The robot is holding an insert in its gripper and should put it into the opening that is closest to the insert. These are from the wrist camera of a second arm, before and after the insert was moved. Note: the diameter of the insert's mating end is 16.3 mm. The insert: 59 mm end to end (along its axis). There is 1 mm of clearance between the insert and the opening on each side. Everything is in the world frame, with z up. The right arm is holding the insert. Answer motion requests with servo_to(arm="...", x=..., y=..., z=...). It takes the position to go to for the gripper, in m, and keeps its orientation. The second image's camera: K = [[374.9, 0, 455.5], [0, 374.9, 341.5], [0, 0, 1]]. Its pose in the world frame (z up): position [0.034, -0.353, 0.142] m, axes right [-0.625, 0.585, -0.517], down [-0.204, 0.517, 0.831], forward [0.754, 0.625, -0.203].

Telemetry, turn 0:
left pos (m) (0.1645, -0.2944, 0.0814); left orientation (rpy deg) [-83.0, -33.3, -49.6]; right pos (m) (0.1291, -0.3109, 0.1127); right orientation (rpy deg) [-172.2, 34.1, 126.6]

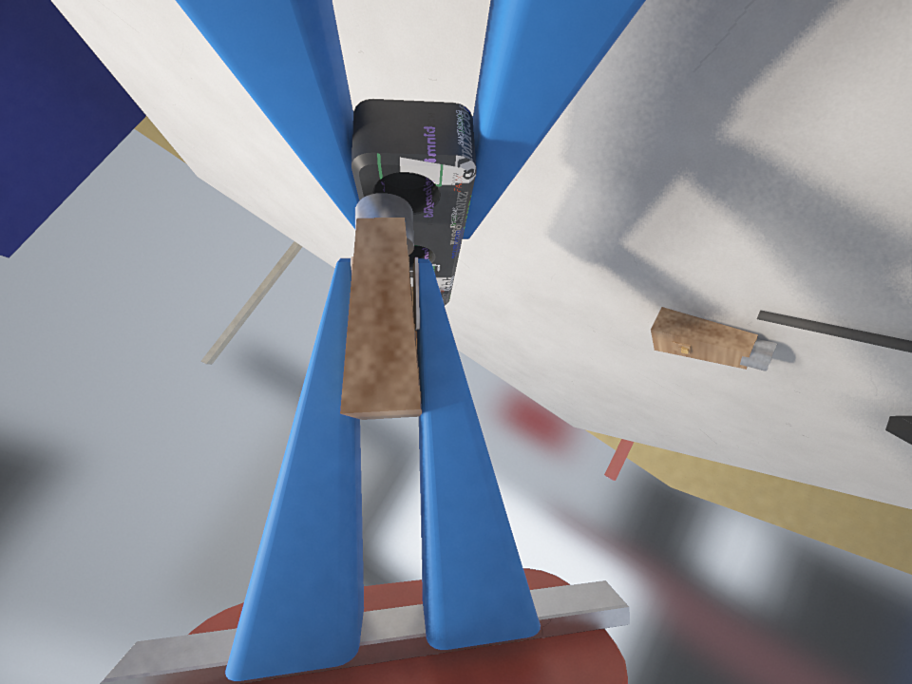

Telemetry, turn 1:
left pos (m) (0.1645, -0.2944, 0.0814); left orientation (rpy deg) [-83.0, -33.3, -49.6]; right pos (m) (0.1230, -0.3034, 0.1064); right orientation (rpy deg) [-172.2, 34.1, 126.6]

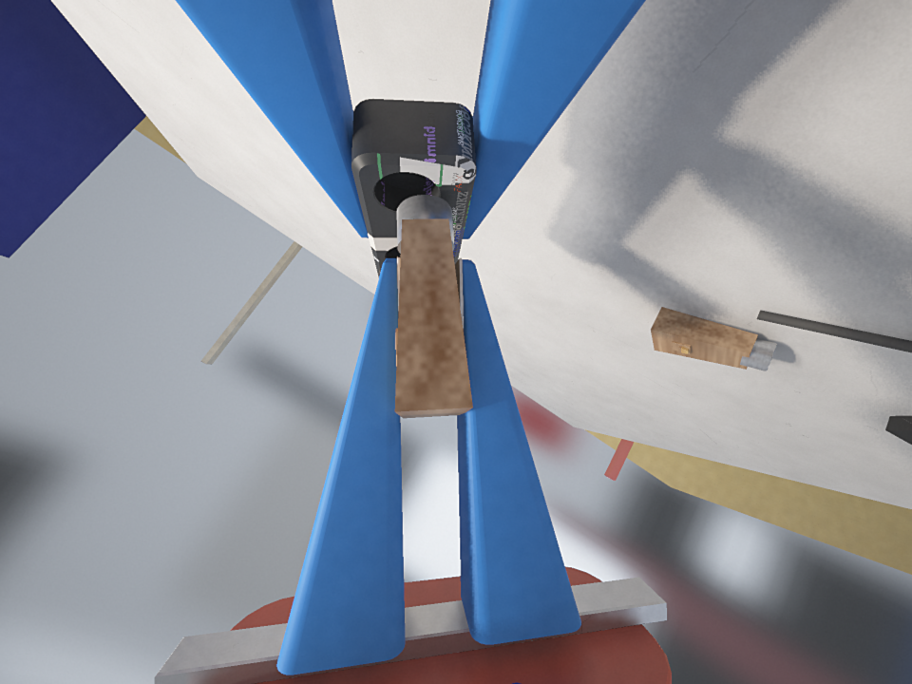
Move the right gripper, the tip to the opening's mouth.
servo_to(arm="right", x=0.1232, y=-0.3103, z=0.1071)

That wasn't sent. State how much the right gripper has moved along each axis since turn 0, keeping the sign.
(-0.0061, 0.0075, -0.0063)

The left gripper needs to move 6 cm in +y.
servo_to(arm="left", x=0.1645, y=-0.2344, z=0.0814)
